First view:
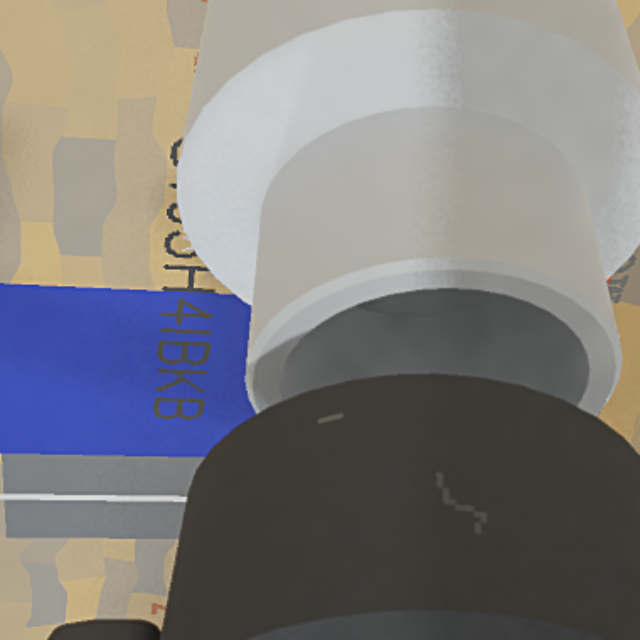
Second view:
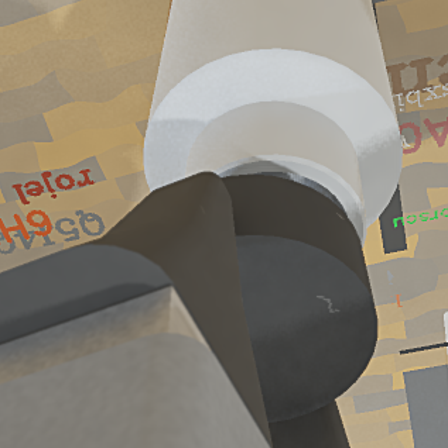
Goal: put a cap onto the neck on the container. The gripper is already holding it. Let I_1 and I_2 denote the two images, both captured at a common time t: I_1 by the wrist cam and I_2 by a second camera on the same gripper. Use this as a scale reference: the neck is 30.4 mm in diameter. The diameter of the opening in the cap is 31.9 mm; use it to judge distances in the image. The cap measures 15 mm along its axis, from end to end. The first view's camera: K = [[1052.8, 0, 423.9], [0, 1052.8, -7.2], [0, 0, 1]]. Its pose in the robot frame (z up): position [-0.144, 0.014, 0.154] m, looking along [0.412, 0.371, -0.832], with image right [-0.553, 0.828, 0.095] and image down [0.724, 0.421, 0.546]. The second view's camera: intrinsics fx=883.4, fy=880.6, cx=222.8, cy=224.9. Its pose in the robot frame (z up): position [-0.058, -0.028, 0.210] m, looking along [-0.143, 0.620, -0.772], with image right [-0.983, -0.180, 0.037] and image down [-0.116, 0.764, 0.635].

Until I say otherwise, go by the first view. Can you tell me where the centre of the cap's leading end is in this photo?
(422, 519)
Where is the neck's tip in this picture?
(435, 385)
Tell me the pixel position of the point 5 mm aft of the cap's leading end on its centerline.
(422, 586)
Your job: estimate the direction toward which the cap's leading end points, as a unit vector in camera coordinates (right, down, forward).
[-0.01, -0.55, 0.83]
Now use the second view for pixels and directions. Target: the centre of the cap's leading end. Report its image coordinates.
(249, 270)
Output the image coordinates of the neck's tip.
(272, 234)
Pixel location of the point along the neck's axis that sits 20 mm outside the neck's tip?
(273, 322)
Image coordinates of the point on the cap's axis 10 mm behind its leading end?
(250, 312)
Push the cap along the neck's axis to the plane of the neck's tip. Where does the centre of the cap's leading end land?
(250, 233)
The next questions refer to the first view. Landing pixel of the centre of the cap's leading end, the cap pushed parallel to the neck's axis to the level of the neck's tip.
(416, 409)
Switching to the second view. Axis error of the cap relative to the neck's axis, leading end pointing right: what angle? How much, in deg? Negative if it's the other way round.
-2.3
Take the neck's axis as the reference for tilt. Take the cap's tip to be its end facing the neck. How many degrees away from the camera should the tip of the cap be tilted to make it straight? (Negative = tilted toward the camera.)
-3.8°
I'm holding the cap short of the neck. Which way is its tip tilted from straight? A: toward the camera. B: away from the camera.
B
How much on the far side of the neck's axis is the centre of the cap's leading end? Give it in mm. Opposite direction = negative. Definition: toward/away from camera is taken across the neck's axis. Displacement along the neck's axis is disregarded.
-0.1
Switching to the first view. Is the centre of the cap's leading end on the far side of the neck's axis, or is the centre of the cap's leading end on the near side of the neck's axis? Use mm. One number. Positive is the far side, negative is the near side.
3.2
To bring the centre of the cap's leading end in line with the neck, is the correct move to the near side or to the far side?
near side
